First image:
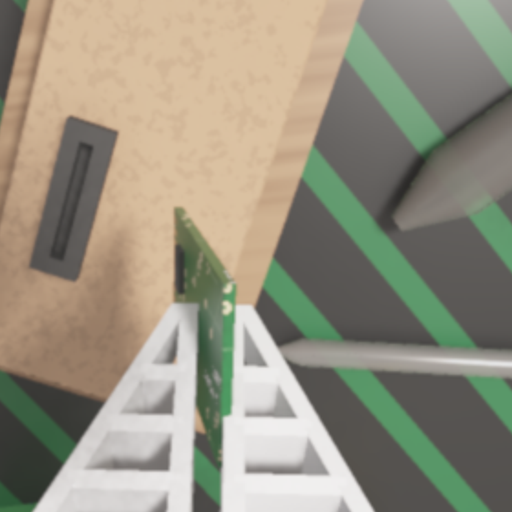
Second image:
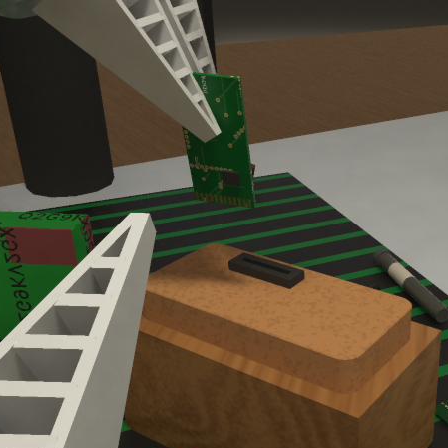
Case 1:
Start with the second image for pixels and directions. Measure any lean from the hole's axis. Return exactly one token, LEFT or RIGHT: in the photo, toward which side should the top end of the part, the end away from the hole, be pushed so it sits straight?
RIGHT

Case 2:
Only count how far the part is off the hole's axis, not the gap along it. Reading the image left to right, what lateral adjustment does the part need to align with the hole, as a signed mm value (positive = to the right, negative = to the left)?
+14.9 mm

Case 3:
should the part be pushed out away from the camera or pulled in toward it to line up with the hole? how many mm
pushed out away from the camera, 22.5 mm

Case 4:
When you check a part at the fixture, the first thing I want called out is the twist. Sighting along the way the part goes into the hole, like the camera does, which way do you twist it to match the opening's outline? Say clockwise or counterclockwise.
clockwise

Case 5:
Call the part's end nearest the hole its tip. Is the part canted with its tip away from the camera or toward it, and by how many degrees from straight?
Tip away from the camera, 11°
